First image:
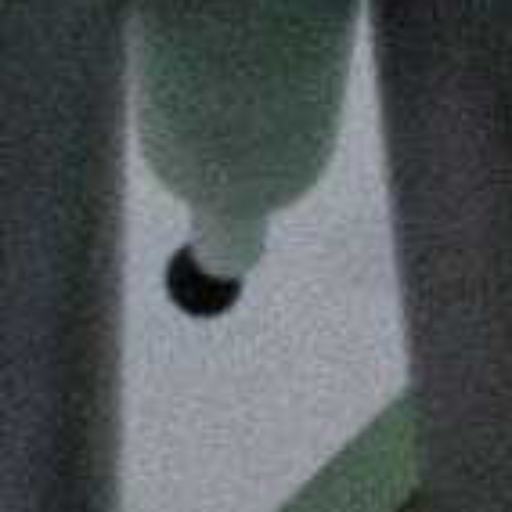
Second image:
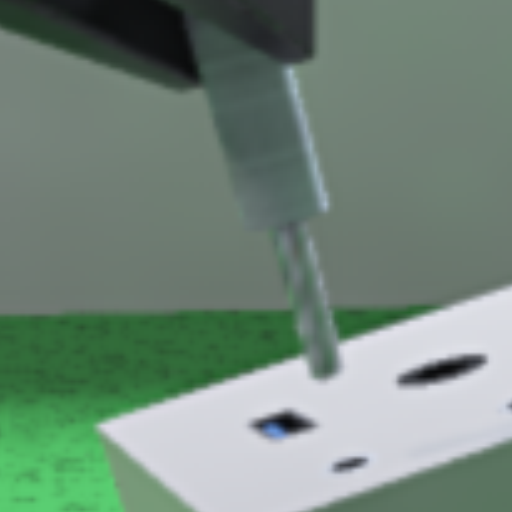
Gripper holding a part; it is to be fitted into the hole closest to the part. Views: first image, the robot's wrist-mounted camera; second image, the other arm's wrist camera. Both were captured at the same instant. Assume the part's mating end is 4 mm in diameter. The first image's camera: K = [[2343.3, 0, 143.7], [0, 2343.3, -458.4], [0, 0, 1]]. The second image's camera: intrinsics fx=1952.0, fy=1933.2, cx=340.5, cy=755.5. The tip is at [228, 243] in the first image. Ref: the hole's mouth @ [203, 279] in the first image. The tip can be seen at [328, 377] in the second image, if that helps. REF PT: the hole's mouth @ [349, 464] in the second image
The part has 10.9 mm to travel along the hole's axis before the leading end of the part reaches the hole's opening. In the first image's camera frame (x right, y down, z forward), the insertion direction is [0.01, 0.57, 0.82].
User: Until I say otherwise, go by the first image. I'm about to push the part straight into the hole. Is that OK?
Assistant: No. Move the part 1 mm left and 1 mm away from the camera. Then guide it straight in.
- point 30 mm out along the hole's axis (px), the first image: [212, 74]
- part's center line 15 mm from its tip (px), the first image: [235, 139]
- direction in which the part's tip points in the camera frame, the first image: [0.01, 0.57, 0.82]
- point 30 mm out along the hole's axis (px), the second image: [279, 207]
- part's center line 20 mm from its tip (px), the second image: [281, 200]
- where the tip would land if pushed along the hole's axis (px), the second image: [353, 468]
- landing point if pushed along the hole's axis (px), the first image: [224, 306]
